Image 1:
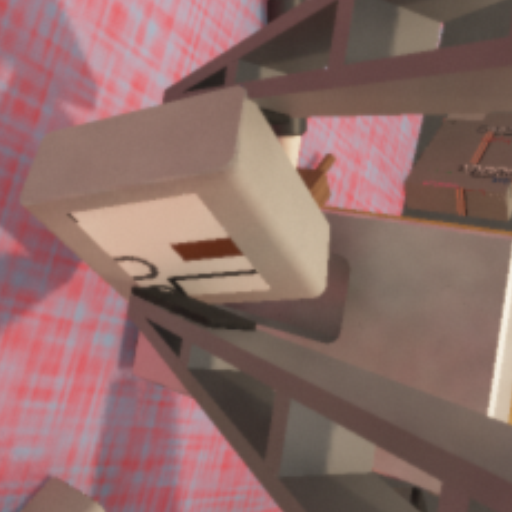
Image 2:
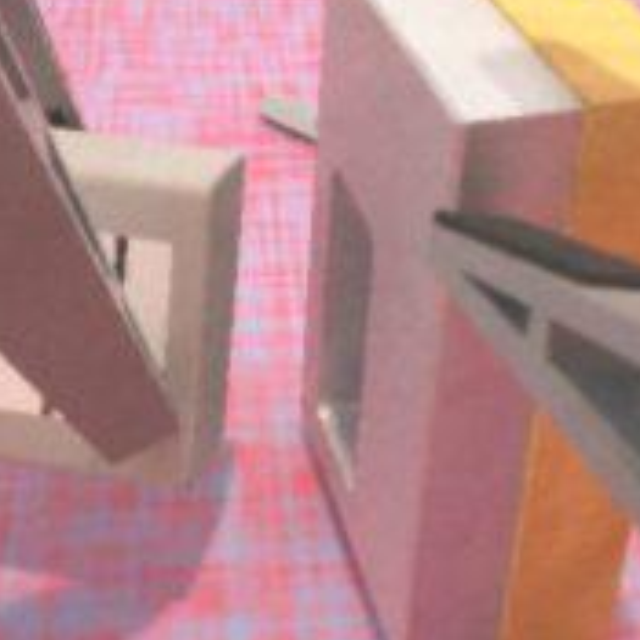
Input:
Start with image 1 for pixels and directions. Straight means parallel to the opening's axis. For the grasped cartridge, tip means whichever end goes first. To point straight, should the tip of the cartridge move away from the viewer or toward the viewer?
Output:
toward
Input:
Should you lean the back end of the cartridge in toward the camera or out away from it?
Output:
away
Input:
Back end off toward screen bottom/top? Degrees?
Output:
Toward screen top, 28°
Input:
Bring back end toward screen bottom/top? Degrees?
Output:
Toward screen bottom, 28°
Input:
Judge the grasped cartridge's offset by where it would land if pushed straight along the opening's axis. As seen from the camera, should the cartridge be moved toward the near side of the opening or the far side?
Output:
far
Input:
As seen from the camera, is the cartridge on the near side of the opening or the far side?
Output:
near
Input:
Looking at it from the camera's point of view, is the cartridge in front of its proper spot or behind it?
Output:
front
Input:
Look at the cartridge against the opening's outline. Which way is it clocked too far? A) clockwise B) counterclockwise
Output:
B
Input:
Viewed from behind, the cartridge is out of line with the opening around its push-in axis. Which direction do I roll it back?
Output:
Clockwise
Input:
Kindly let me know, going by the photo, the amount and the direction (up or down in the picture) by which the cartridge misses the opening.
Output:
Up, 2.9 mm
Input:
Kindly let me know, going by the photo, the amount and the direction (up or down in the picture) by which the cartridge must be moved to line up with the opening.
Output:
Down, 2.9 mm
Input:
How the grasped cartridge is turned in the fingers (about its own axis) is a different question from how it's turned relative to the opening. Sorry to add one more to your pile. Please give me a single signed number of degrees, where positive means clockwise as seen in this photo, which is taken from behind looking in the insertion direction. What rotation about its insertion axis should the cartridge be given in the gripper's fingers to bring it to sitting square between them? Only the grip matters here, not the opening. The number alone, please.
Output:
18
